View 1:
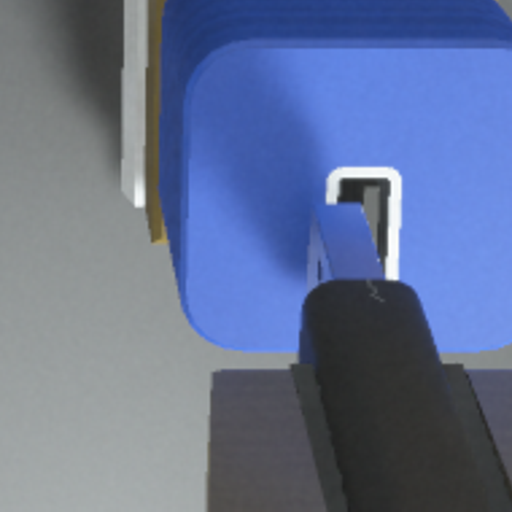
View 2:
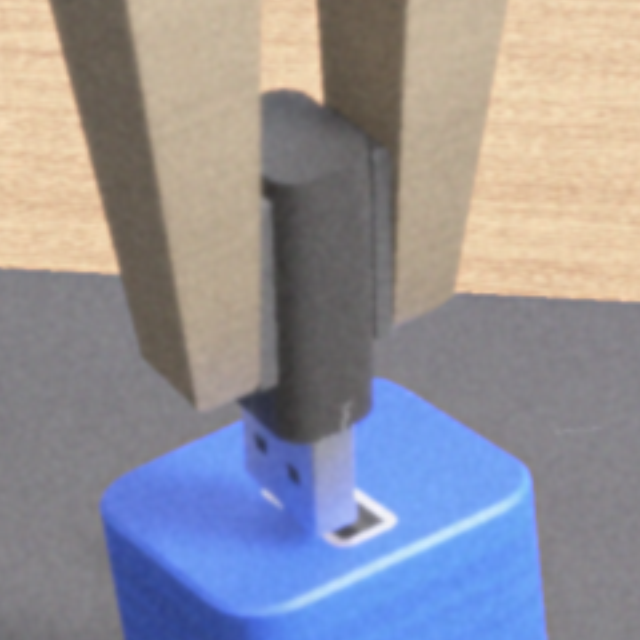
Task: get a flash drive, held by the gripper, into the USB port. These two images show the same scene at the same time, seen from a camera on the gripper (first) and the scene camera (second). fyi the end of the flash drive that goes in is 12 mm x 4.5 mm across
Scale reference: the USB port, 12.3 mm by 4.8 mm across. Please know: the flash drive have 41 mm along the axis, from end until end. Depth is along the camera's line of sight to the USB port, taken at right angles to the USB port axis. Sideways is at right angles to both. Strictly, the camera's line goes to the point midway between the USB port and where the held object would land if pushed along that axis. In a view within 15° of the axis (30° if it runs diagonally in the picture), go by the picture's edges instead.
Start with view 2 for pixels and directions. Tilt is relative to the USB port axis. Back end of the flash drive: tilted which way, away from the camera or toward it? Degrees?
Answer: Toward the camera, 8.2°
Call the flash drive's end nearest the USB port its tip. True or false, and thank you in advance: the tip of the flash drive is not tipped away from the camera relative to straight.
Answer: False
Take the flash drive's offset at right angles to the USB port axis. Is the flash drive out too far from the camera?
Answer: No
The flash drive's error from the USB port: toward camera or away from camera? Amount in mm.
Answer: Toward camera, 1.9 mm.
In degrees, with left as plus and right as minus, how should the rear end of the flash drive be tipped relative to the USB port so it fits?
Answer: +4.6°
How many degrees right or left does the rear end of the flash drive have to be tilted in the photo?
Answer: 4.6° left.
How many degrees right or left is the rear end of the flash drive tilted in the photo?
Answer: 4.6° right.
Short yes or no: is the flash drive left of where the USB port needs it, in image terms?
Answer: Yes
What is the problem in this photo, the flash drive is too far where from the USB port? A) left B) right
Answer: A
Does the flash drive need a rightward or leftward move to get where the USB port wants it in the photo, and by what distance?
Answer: Rightward, 2.5 mm
